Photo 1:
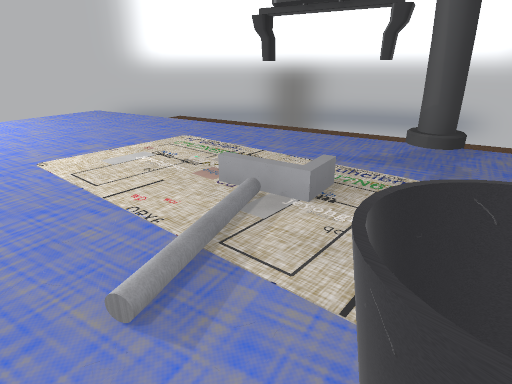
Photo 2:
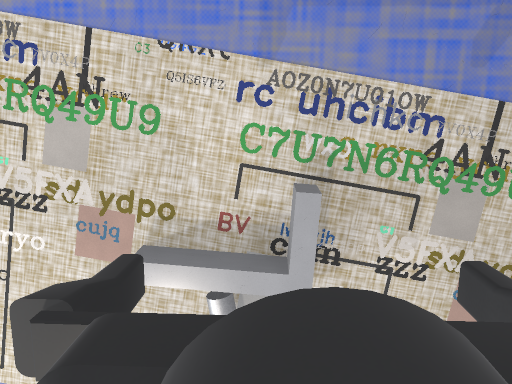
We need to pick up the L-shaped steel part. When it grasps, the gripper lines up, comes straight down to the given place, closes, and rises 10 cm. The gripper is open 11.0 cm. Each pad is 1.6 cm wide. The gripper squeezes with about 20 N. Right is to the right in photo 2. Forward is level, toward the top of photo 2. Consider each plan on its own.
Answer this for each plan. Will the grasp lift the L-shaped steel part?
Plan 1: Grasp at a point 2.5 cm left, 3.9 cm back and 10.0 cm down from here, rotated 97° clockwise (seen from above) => Yes.
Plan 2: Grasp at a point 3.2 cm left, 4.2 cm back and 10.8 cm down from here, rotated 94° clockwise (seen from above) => Yes.
